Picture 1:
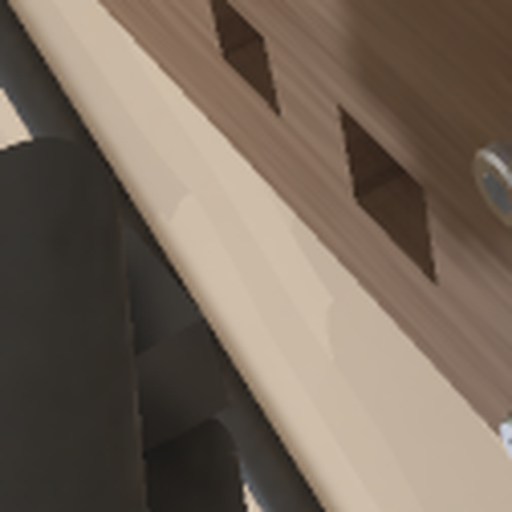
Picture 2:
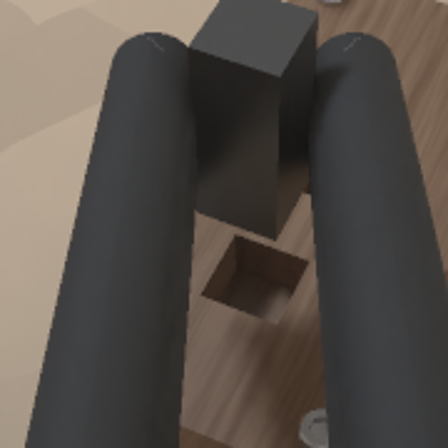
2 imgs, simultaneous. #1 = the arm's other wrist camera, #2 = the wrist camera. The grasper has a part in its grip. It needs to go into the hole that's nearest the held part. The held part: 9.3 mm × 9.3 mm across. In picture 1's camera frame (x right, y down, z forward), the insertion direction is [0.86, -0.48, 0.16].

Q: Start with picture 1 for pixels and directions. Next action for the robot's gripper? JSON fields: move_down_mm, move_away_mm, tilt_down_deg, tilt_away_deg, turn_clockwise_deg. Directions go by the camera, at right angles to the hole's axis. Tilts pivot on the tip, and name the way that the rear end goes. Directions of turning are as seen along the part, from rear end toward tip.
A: {"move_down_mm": -0.2, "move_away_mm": -0.2, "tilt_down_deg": 0, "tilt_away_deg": 0, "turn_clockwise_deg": 0}
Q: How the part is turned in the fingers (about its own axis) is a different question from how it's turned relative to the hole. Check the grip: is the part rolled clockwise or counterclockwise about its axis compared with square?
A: clockwise
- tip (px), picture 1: (181, 316)
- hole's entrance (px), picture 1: (387, 195)
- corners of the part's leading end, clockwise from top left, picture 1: (131, 227), (205, 316), (230, 405), (159, 317)
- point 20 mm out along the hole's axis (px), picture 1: (126, 345)
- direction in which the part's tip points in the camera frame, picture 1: [0.86, -0.48, 0.15]
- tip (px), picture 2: (254, 195)
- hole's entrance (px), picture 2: (255, 278)
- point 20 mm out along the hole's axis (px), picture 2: (256, 173)
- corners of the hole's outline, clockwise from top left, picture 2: (235, 233), (310, 261), (277, 324), (199, 295)
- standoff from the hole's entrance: 16 mm
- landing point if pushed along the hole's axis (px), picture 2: (253, 277)
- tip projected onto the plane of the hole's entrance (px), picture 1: (388, 197)
